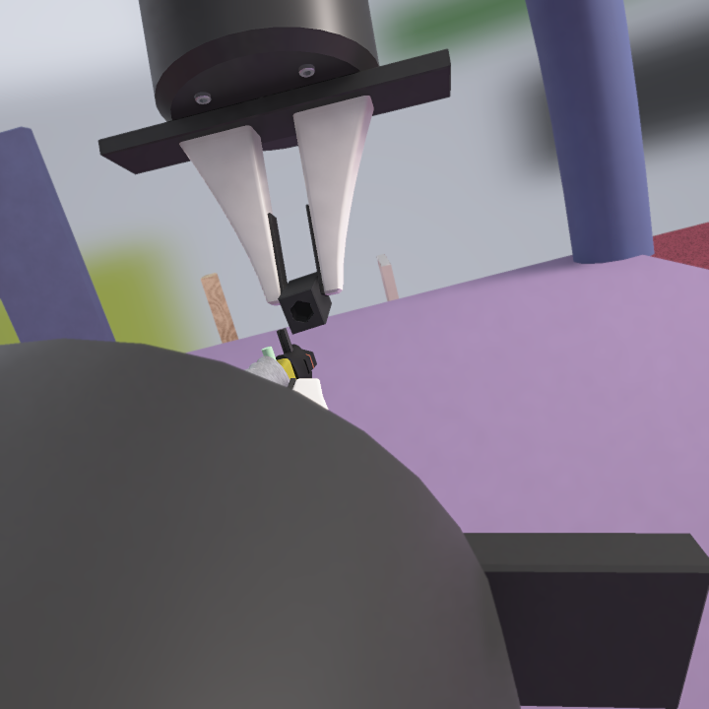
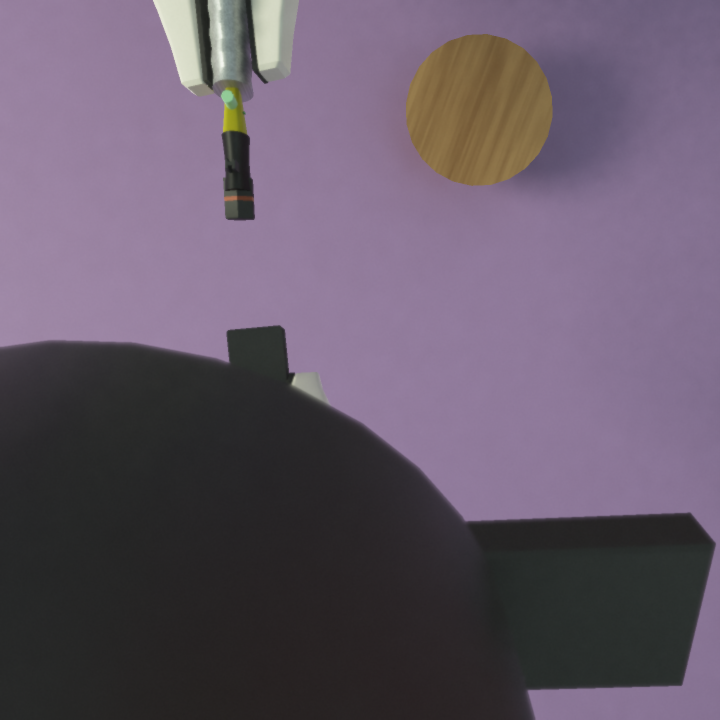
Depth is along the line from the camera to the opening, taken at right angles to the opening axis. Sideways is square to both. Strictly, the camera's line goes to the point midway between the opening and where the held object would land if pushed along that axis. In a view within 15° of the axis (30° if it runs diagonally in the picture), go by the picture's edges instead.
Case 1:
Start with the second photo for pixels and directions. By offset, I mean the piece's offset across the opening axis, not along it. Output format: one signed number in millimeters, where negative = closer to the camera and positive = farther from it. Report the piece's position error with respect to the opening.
7
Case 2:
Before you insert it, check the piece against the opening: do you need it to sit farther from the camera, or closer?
Closer
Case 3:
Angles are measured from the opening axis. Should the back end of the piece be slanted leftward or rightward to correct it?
It should be slanted leftward.
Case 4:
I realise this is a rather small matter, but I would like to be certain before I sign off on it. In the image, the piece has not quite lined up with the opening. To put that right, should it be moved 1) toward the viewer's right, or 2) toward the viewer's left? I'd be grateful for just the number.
1
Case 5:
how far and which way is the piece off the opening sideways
1 mm left
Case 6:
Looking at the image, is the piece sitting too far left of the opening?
Yes
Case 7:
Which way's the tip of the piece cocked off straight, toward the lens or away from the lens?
Away
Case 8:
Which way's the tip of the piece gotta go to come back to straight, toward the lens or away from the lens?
Toward
